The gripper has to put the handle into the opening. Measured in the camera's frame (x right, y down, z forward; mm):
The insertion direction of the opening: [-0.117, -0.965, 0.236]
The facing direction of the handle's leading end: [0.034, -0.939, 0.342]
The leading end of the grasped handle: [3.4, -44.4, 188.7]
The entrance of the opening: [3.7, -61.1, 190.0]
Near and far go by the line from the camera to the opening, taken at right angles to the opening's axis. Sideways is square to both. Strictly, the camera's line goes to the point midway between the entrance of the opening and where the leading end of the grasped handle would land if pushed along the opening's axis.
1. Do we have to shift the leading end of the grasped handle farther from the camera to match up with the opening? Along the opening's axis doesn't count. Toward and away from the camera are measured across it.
no

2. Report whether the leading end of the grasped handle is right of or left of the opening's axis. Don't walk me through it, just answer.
left

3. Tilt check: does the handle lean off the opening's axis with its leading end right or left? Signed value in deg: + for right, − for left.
8

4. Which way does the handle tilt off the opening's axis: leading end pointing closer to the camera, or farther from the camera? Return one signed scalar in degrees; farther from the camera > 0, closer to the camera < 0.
7
